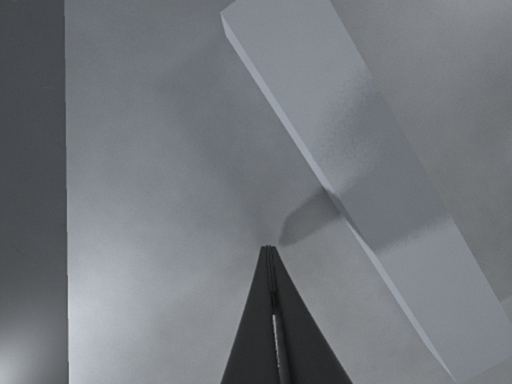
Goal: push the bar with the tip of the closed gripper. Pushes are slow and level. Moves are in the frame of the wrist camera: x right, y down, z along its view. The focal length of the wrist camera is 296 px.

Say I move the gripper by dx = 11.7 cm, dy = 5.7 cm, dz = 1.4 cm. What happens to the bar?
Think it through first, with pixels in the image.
The push goes from (267, 255) to (463, 346).
In the image, it goes mostly right.
The center of mass is at (378, 195). Projected to the push's height, it's at (373, 192).
The push's line passes below the center of mass.
Pushing right, below the center of mass, turns it counterclockwise.
Answer: It slides, and turns counterclockwise by about 10° (seen from above).

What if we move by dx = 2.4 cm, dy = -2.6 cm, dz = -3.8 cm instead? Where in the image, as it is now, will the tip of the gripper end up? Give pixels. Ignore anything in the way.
(328, 212)

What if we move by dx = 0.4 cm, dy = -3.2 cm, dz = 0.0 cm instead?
(275, 197)

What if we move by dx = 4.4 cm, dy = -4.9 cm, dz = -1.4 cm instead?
(356, 162)

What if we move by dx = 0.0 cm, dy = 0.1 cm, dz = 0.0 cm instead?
(267, 257)
